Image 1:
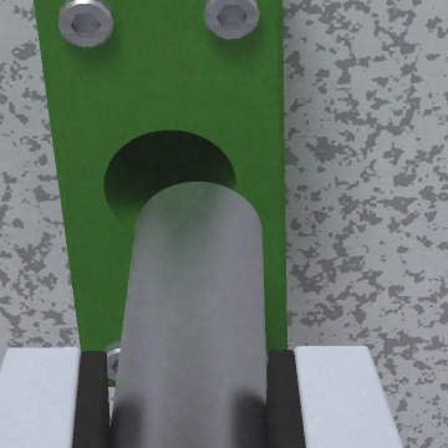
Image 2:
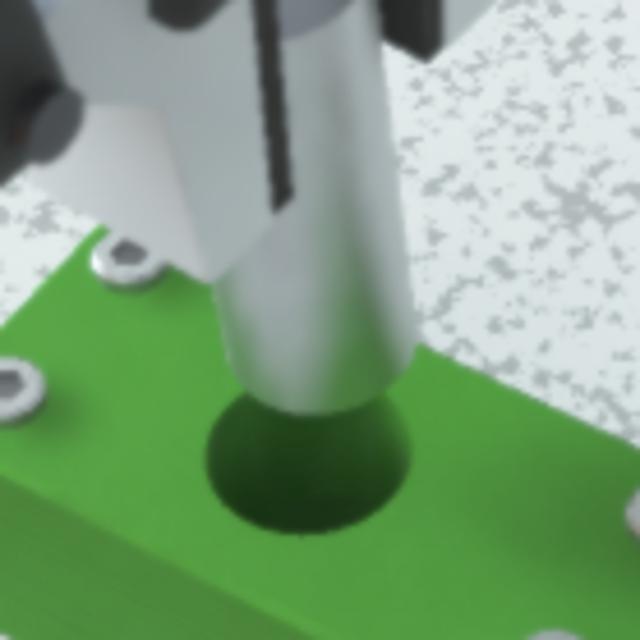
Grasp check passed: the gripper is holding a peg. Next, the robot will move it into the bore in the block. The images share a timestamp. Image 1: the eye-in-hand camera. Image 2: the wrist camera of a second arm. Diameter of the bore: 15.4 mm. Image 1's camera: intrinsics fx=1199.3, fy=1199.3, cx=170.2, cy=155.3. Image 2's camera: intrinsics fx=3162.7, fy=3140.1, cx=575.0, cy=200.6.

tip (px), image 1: (198, 234)
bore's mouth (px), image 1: (170, 186)
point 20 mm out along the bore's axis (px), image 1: (169, 296)
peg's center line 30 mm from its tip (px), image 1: (188, 437)
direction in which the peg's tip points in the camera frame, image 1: [0.05, -0.54, 0.84]
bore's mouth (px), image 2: (309, 451)
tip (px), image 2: (321, 336)
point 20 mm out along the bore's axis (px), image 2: (287, 274)
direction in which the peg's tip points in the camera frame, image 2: [0.04, 0.64, 0.77]
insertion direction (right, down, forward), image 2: [0.01, 0.67, 0.74]
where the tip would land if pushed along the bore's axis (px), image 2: (331, 421)
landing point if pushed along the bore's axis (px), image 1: (197, 183)

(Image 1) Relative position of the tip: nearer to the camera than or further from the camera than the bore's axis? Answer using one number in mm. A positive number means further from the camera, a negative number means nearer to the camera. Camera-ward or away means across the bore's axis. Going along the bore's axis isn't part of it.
0

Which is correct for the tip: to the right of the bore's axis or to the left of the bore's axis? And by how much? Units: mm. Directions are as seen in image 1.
right, 3 mm

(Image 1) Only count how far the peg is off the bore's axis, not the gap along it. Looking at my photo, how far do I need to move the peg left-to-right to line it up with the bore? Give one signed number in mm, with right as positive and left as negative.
-3 mm

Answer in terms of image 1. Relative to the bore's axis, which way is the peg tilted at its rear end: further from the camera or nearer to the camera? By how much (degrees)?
0°

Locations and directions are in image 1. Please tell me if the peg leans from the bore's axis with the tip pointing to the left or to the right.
right

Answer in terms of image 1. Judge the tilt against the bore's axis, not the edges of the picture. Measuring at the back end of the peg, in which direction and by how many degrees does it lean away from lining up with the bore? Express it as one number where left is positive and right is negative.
+3°

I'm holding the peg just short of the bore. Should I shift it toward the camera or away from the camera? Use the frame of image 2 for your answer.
I should shift it toward the camera.

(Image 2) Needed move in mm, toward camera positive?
3 mm

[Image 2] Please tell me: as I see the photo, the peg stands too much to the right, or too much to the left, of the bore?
Too much to the right

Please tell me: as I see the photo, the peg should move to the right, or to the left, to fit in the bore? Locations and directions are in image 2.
To the left
